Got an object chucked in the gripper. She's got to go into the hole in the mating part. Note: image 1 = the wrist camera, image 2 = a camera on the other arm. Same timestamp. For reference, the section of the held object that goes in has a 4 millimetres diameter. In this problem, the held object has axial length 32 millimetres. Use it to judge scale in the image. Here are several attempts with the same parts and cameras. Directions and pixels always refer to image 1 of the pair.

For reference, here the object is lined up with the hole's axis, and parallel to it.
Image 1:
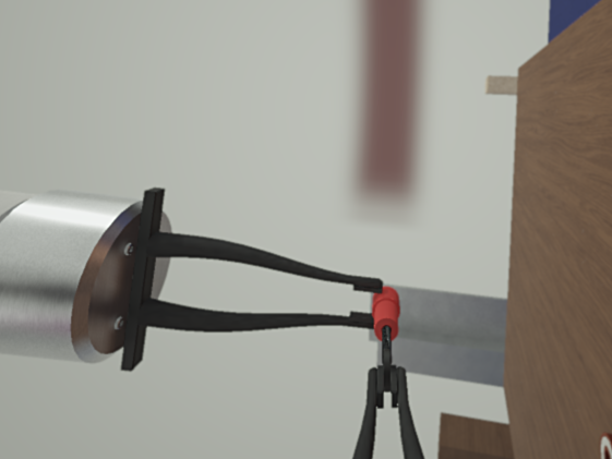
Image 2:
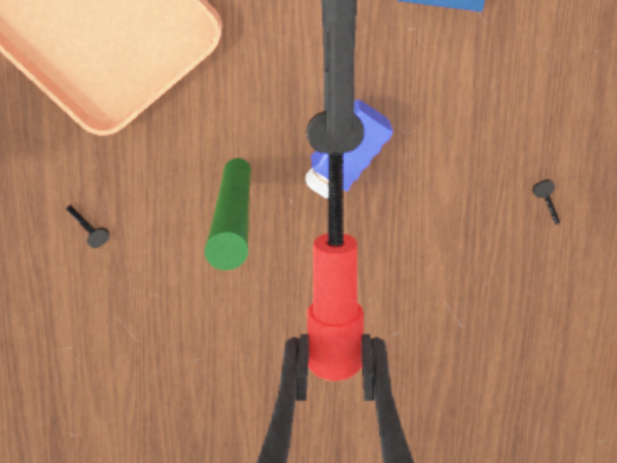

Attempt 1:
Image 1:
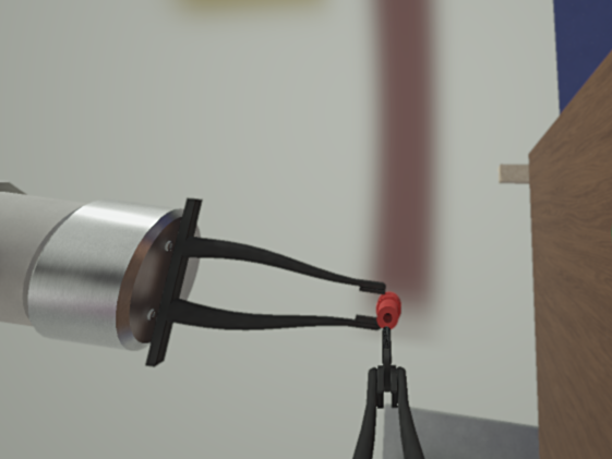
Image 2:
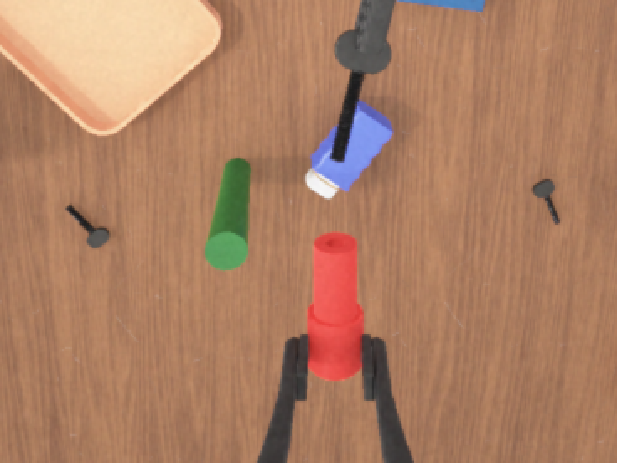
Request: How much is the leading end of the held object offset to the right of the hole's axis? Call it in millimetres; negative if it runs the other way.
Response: 0
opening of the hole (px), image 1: (387,318)
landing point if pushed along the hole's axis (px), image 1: (387,318)
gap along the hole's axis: 20 mm
